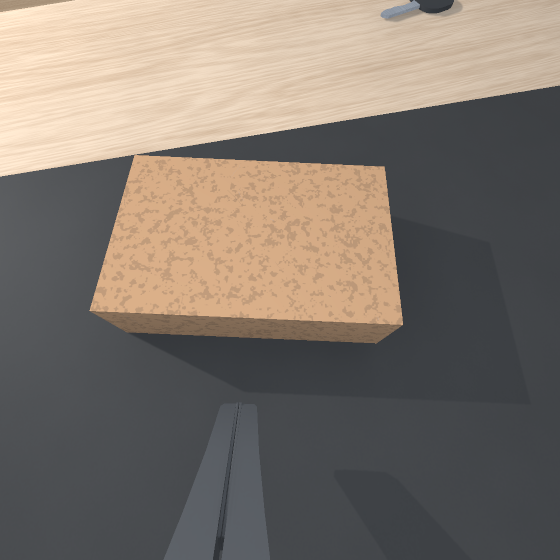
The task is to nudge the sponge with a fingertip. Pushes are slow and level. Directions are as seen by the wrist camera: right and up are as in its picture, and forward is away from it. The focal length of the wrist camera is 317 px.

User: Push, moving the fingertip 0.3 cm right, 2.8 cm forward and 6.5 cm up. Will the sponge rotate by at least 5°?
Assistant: No
